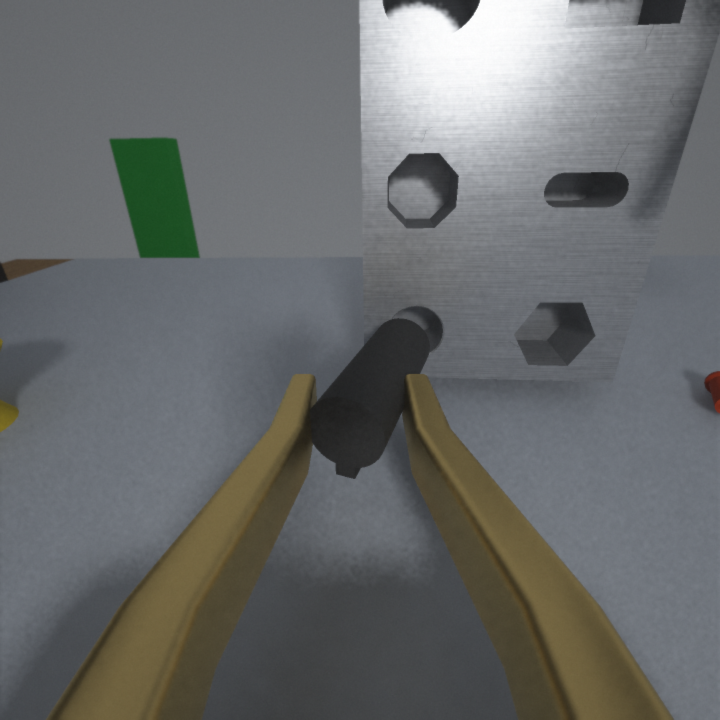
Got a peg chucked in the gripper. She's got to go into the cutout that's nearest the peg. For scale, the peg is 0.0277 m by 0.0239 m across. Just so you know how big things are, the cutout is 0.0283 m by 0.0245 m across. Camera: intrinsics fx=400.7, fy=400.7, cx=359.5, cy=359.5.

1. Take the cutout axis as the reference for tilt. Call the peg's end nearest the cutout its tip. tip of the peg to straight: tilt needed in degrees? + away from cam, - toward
-2°

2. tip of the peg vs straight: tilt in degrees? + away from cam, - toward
+2°

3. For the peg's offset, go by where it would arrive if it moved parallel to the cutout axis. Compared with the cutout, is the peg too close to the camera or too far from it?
Too close

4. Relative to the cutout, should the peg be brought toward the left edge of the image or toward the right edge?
It should be brought toward the right edge.

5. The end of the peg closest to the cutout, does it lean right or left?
It leans right.

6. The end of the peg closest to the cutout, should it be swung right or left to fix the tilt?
It should be swung left.
